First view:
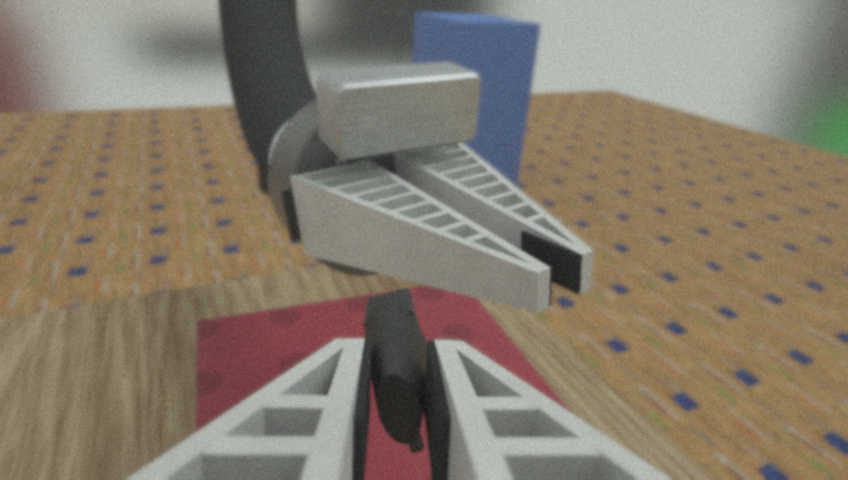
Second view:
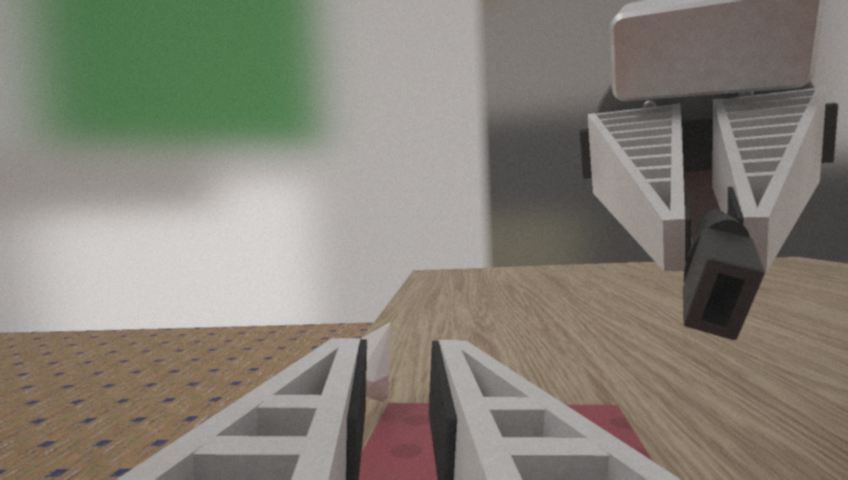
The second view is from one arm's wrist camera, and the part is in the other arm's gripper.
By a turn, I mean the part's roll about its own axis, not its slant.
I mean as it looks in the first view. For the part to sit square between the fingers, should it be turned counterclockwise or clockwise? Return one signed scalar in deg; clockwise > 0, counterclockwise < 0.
16

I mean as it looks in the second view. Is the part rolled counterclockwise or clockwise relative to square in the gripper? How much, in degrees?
Clockwise, 16°

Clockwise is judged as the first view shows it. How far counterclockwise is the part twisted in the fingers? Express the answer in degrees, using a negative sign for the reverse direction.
16
